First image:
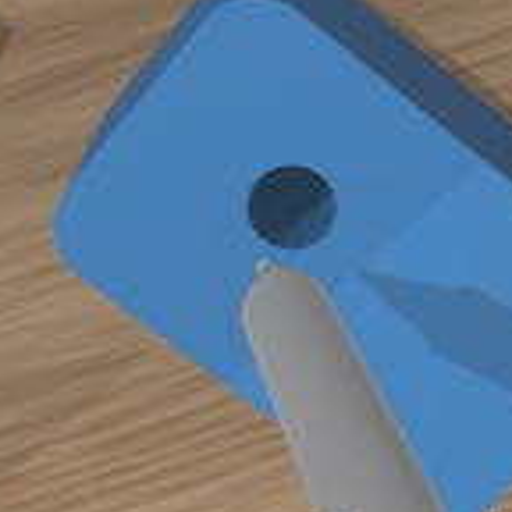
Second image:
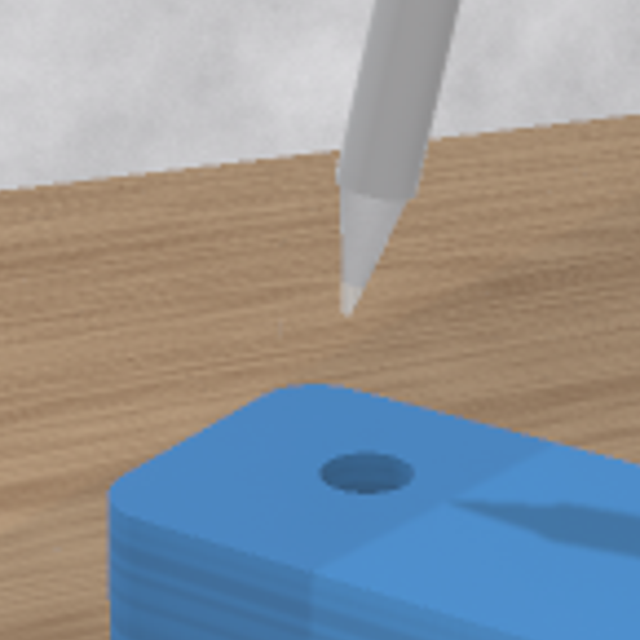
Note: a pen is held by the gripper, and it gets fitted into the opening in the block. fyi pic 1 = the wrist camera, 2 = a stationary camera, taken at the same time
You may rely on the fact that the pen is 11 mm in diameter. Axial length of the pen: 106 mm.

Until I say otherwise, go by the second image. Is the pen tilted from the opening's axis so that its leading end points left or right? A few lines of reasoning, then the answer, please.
Leading end at (346, 313)
30 mm back along its center line: (395, 99)
If it were straight, that would be at (350, 96)
The difference has a component of 44.5 px right
At about 7.74 px/mm, that's 44.5 / 7.74 = 5.7 mm
Its tail end leans asin(5.7 / 30) = 11° that way, so its leading end points left
Final answer: Left
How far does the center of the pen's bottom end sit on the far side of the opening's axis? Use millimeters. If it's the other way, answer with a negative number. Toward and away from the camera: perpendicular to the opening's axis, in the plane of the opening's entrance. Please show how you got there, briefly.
The second image: leading end at (346, 313), opening at (366, 472)
The first image: leading end at (262, 263), opening at (291, 207)
Let g be the gap along the axis, d the offset away from the second image's camera, and s the offset to the right in the second image
s ≈ -3.1 mm
In the second image it looks 20.9 mm out along the axis: 0.91 g + 0.43 d = 20.9
In the first image it looks 7.6 mm out along the axis: 0.31 g - 0.95 d + 0.03 s = 7.6
Solving: g = 23.2 mm, d = -0.5 mm
Final answer: -0.5
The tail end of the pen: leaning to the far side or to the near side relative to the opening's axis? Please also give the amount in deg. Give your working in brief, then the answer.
If it were straight, the pen would be seen about 69° from end-on
It's seen about 71° from end-on
Its tail end leans 71 - 69 = 2° to the far side, so its leading end points to the near side
Final answer: Far side, 2 degrees
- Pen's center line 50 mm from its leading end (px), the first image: (336, 421)
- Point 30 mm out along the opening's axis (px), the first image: (285, 281)
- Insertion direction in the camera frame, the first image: [0.00, -0.30, 0.95]
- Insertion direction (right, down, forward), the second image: [-0.04, 0.96, 0.29]
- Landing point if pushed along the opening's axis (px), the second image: (343, 474)
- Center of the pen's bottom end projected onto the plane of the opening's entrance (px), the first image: (269, 208)
